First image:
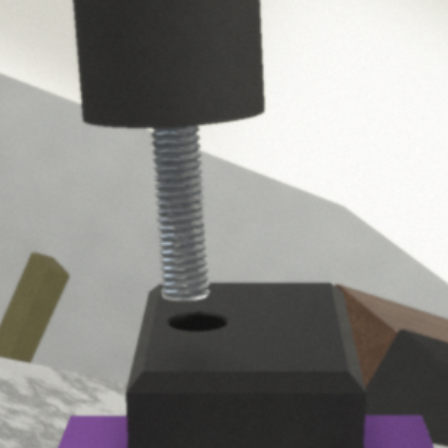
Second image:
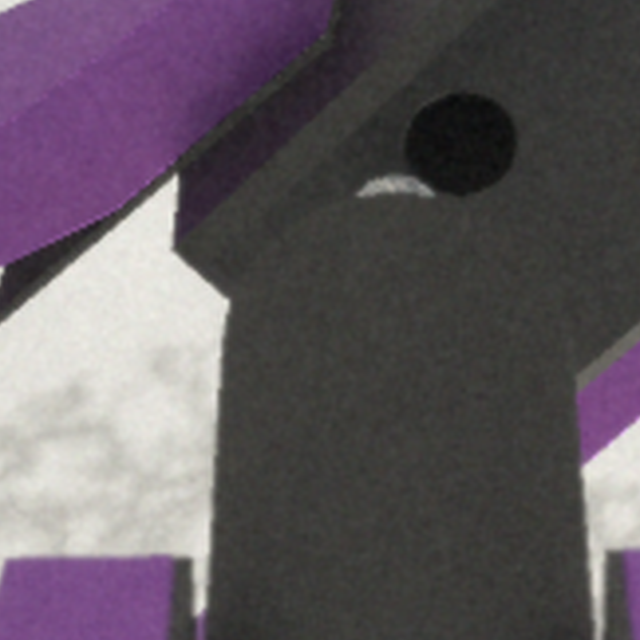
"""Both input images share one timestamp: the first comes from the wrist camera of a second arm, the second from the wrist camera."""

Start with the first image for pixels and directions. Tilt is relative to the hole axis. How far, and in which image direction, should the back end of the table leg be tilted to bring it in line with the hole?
2° to the right

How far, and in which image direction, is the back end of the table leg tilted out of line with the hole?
2° to the left

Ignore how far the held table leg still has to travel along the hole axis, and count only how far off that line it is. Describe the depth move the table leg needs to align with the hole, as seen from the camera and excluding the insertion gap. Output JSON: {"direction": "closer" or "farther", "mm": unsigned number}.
{"direction": "farther", "mm": 4.8}

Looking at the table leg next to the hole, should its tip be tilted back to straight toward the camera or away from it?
Its tip should be tilted back away from the camera.

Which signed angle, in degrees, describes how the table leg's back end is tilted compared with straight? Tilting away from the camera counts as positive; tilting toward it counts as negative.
+2°

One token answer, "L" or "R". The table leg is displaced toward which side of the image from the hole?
L

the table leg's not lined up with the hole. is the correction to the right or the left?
to the right
